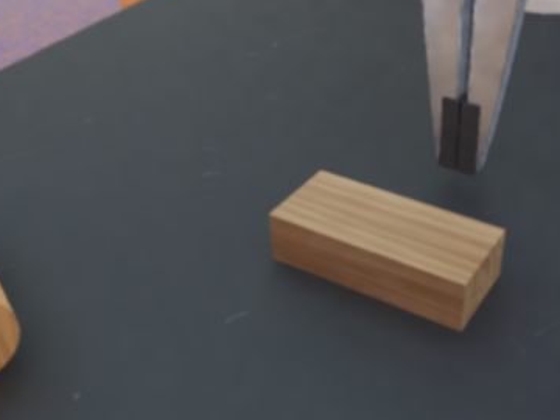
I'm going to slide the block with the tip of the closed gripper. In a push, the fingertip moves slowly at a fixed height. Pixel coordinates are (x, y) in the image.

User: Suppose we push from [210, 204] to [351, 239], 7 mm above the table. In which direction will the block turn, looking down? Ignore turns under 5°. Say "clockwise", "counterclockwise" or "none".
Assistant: none
